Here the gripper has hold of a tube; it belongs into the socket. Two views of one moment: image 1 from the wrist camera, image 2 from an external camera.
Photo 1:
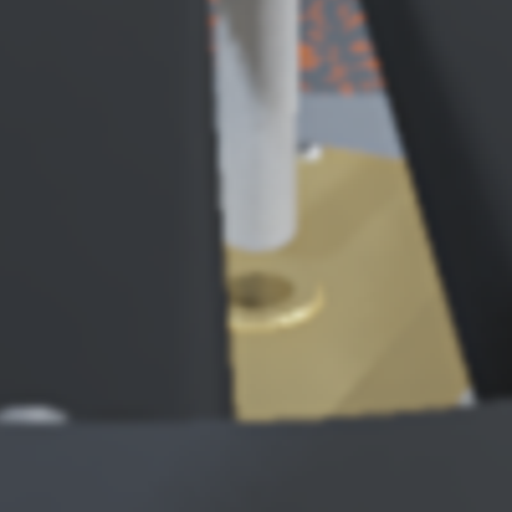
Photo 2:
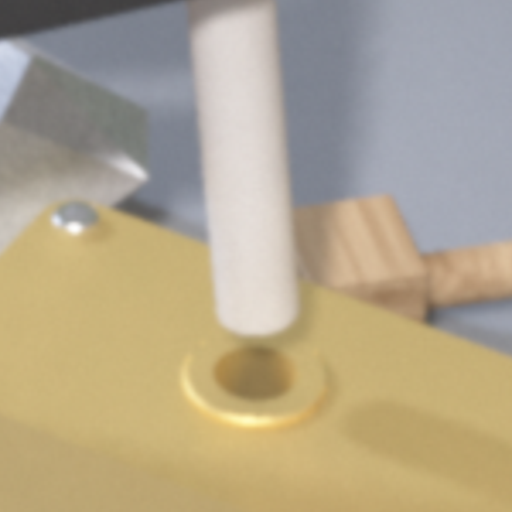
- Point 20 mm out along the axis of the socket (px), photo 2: x=262, y=251
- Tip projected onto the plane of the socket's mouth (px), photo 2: x=254, y=373
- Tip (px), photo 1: x=256, y=229
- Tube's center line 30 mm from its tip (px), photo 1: x=256, y=54
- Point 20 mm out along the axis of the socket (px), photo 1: x=255, y=175
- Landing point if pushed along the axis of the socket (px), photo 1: x=257, y=290
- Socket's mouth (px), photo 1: x=256, y=290

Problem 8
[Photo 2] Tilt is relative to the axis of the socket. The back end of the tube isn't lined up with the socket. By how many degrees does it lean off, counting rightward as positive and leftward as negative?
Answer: -6°

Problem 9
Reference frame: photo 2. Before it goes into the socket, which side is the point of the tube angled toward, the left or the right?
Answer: It's angled toward the right.
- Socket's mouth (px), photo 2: x=255, y=373
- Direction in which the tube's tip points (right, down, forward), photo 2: [0.12, 0.69, 0.71]
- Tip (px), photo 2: x=258, y=308

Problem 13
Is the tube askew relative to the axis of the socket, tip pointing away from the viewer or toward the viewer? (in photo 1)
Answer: Away

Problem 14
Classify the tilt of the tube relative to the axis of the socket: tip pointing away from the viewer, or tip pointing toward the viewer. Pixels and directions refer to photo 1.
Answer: Away
